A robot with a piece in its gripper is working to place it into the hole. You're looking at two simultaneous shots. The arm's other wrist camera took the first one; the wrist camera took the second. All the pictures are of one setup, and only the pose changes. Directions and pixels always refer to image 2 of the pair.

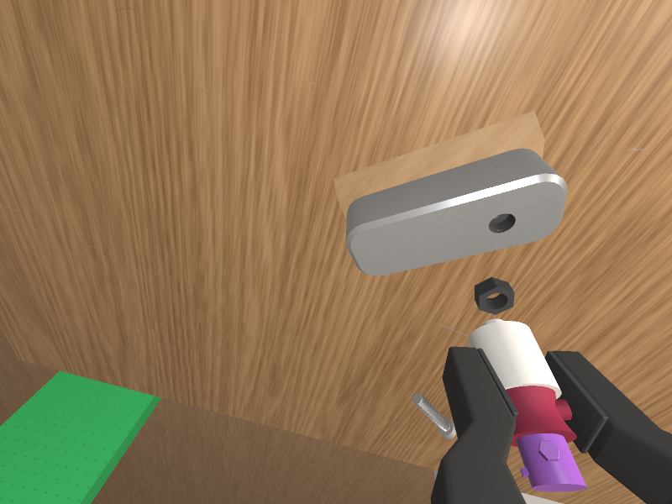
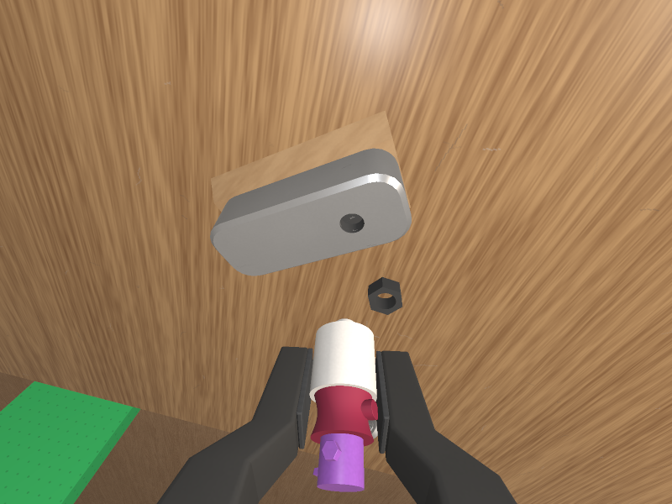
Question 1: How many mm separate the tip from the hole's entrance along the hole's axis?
25.2 mm

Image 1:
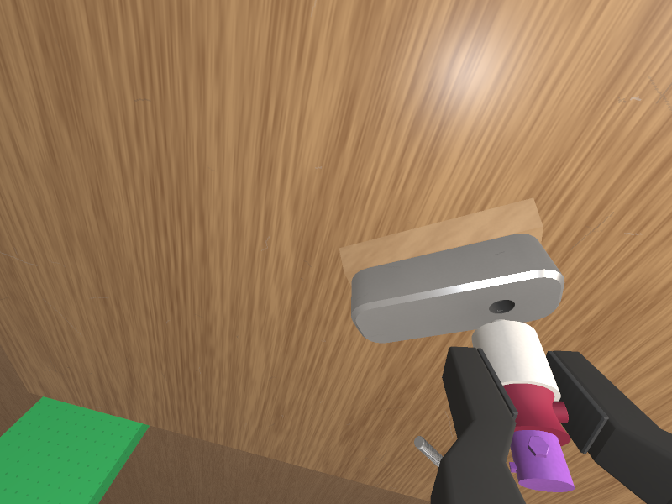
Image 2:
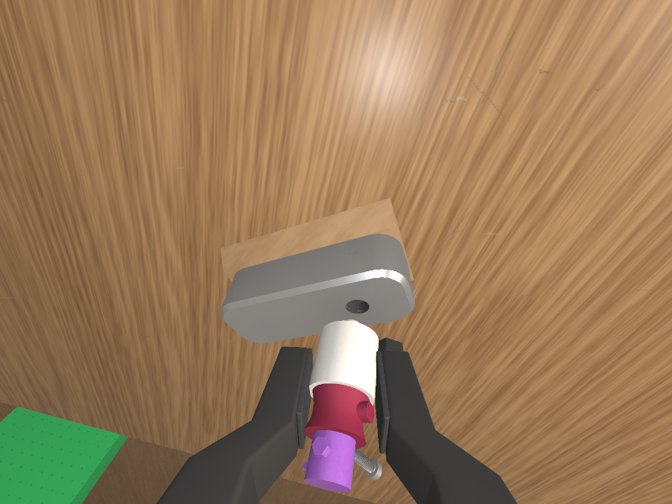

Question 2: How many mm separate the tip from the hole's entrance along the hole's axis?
6.4 mm
